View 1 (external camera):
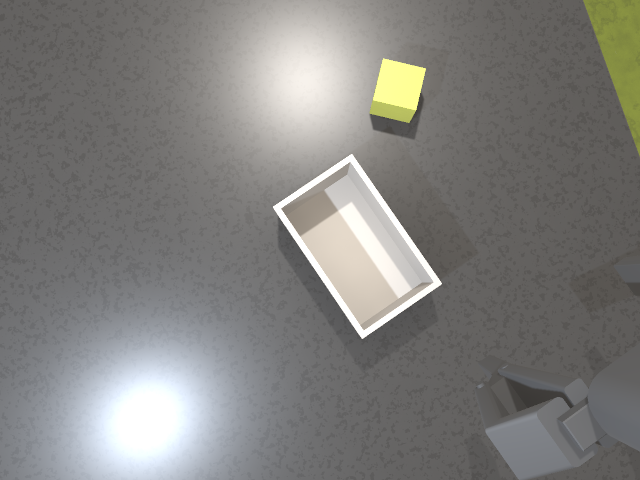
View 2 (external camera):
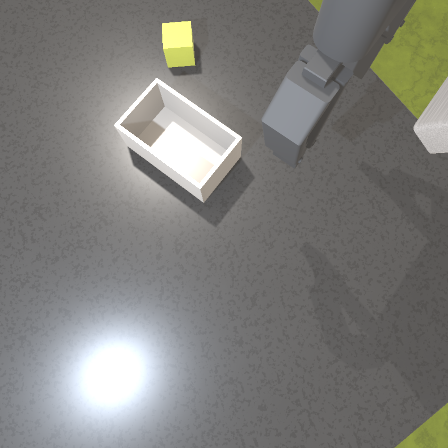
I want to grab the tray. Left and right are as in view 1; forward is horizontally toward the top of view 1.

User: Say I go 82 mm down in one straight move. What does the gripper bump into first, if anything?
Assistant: Nothing
